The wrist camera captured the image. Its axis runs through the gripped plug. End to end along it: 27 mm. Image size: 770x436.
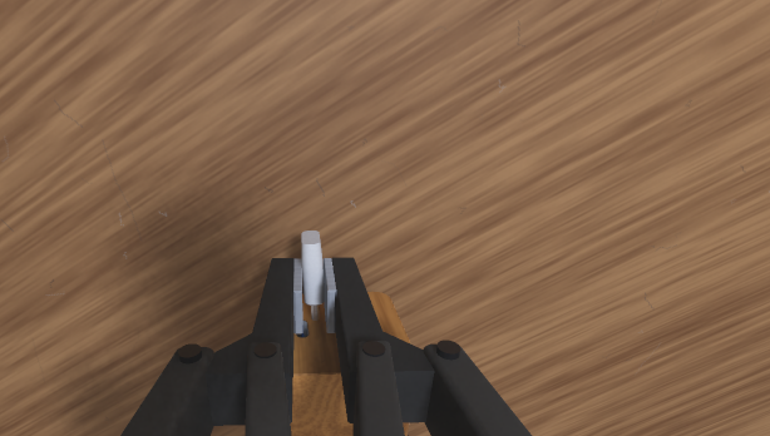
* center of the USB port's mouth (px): (302, 328)
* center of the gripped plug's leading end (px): (315, 314)
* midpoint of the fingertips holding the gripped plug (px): (312, 277)
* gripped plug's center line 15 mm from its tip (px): (312, 273)
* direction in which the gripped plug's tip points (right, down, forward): [0.06, 0.89, 0.45]
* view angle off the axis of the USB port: 55°
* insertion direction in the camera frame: [0.01, 0.89, 0.45]
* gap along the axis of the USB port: 1.5 mm
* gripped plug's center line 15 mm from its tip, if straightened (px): (315, 273)
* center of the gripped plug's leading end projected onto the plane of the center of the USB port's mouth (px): (315, 318)
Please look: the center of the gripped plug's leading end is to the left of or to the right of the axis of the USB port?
right
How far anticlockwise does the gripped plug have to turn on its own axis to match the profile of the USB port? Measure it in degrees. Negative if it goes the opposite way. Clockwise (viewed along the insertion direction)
2
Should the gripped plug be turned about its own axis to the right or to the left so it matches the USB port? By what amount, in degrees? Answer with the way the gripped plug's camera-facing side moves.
right, 2°
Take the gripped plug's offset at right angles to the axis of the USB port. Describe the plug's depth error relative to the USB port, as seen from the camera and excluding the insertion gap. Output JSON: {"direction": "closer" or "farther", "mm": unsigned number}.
{"direction": "farther", "mm": 6.1}
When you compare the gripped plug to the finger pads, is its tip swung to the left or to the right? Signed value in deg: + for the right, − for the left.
3
